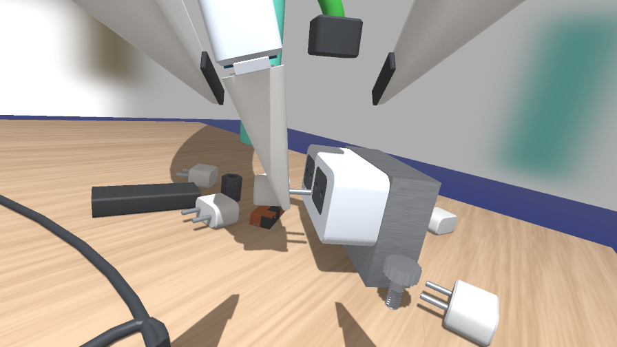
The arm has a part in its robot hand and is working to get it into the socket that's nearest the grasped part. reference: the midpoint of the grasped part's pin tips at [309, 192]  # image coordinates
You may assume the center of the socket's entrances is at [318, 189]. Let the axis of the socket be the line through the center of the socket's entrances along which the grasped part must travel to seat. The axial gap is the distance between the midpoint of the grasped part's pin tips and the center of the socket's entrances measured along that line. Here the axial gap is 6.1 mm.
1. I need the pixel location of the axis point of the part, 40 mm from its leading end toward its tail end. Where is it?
[260, 189]

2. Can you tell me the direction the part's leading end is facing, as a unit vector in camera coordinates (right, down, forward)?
[0.99, 0.05, 0.11]

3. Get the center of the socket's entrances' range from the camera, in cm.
23.2 cm

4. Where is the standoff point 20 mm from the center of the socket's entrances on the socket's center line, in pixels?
[294, 187]

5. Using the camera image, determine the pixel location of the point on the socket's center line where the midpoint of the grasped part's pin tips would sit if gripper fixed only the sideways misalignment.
[311, 188]

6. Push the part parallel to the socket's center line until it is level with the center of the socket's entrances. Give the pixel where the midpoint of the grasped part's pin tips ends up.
[316, 192]

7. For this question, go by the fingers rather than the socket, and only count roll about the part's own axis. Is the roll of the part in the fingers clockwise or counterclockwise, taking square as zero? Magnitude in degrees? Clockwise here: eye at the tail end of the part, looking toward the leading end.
Counterclockwise, 23°

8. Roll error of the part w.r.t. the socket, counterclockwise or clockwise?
Counterclockwise

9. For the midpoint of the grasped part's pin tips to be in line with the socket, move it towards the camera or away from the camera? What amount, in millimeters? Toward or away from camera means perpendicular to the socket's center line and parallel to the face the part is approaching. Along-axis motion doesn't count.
Can't tell exactly from this view: somewhere between 15.0 mm towards and 2.0 mm towards. A closer look or another angle would help.

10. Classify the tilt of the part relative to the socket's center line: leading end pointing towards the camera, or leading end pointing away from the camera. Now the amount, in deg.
Towards, 5°

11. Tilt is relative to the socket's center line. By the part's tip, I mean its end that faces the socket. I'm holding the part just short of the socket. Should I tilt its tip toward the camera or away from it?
Away from the camera.
